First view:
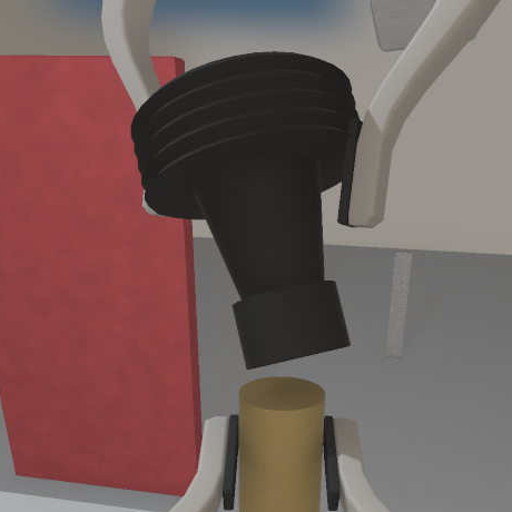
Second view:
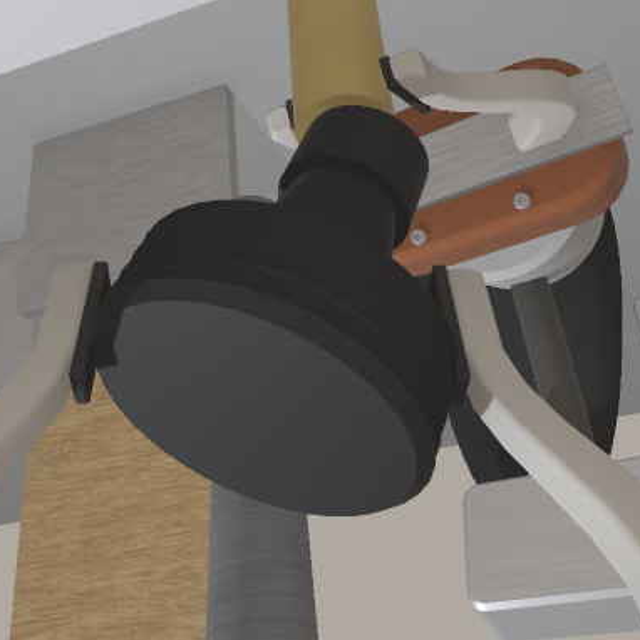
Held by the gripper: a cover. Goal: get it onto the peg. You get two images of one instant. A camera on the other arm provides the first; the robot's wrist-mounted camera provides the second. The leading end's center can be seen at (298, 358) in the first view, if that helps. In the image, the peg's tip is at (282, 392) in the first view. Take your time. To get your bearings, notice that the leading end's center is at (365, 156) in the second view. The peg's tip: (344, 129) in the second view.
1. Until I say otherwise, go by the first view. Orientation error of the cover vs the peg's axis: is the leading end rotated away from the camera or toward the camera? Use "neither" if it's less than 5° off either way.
toward
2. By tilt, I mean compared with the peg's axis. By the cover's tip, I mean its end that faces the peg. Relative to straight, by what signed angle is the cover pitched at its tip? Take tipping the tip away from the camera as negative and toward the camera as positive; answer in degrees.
+19°
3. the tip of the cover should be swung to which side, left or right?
left
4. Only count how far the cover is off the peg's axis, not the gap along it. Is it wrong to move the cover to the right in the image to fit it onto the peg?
Yes
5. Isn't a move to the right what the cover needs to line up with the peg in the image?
No
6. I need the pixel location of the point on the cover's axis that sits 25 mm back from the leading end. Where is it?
(276, 263)
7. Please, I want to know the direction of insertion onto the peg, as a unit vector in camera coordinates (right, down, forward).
[-0.03, 0.96, 0.28]
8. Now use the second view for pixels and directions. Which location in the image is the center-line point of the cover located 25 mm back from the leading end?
(328, 238)
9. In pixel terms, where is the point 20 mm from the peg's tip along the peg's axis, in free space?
(352, 202)
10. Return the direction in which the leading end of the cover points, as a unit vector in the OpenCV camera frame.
[0.35, -0.62, 0.70]
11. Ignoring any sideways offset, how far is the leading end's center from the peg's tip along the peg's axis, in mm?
9.5 mm
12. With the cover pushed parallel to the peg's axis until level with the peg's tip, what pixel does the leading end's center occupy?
(361, 123)
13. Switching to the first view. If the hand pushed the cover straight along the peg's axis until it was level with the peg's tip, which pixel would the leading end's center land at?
(297, 392)
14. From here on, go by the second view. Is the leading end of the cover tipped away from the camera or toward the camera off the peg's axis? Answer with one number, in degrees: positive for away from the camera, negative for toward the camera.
13
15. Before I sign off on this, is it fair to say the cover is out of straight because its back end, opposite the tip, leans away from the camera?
No
